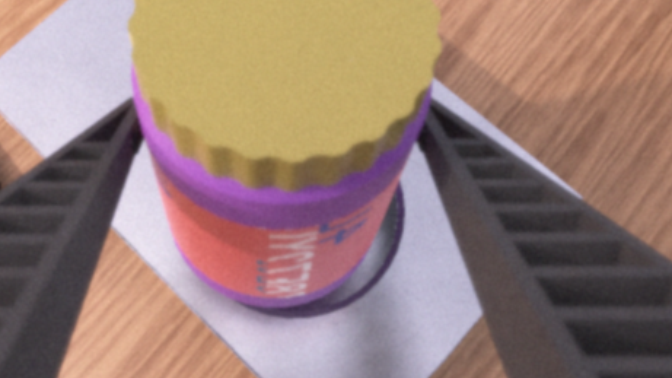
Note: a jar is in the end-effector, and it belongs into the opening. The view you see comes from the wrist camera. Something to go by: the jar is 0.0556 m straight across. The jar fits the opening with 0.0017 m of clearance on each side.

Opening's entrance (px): [293, 205]
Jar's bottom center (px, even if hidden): [272, 205]
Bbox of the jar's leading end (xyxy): [176, 120, 369, 300]
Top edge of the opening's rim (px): [291, 109]
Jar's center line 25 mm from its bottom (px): [275, 166]
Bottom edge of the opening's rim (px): [296, 311]
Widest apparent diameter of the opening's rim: 207 px
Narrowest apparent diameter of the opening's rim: 200 px
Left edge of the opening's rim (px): [190, 206]
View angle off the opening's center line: 15°
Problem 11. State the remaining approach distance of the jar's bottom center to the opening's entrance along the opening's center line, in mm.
Hard to tell from nearly end-on: roughly 10 to 33 mm. A look from the side would help.
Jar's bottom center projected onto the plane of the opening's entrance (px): [273, 218]
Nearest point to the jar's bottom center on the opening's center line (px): [294, 191]
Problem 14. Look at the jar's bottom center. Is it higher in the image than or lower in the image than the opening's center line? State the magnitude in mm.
4 mm lower
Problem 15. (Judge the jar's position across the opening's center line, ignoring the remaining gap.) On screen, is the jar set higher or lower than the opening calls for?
lower
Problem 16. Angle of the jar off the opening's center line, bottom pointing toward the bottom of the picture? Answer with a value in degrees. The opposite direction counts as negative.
6
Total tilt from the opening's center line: 7°
